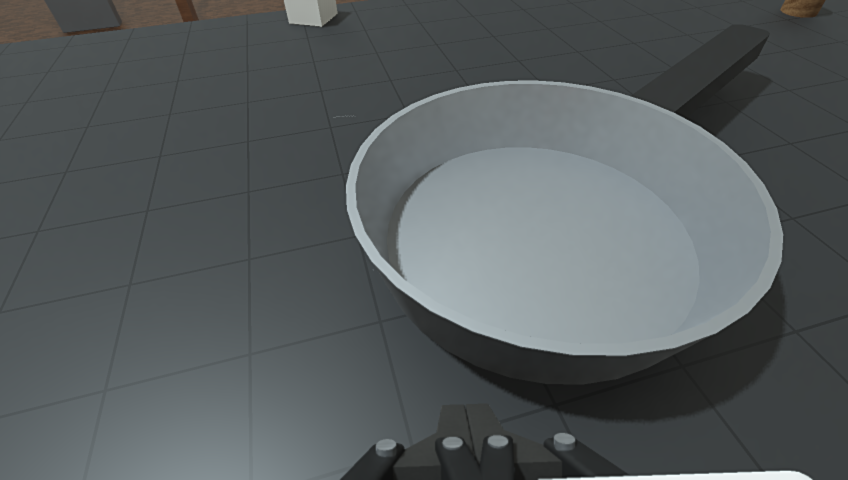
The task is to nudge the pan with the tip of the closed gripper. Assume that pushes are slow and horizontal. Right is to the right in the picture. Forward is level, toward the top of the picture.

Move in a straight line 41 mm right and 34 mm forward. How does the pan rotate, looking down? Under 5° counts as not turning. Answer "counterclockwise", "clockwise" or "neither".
counterclockwise
